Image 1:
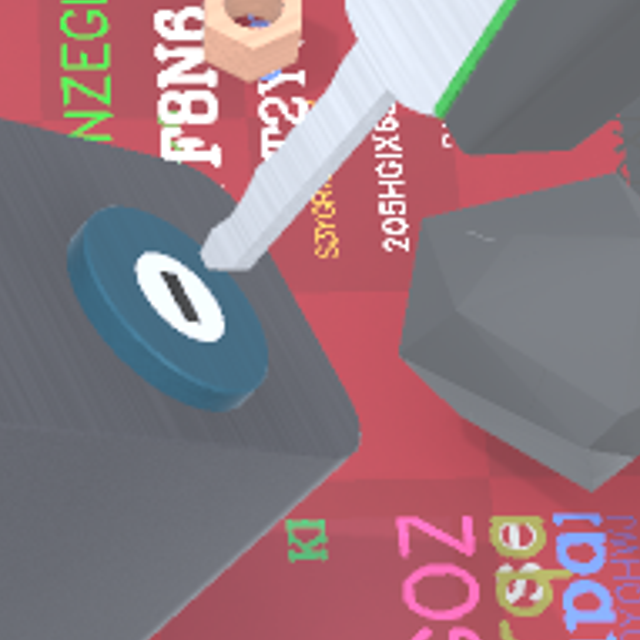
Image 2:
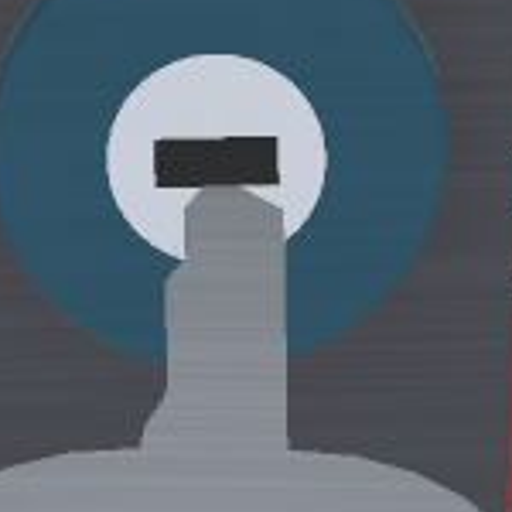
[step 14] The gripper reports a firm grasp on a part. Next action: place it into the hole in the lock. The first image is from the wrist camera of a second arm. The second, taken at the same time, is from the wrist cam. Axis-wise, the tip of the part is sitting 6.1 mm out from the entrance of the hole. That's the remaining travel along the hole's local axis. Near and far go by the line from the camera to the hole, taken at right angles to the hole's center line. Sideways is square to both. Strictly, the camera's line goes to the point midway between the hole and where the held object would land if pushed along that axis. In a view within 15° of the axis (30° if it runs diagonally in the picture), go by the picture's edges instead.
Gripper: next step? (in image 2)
Swing the part's tail end 2.9° to the near side, pivoting on its tip. Then guide it straight in.
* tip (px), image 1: [211, 263]
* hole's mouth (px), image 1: [180, 297]
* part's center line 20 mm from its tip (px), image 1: [321, 135]
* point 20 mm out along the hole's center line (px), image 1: [292, 177]
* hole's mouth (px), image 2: [216, 162]
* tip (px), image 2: [221, 208]
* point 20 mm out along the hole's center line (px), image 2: [215, 299]
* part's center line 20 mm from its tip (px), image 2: [214, 377]
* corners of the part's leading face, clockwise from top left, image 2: [202, 186], [239, 186], [239, 230], [202, 230]
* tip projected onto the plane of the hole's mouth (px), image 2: [221, 169]
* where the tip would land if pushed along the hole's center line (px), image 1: [178, 298]
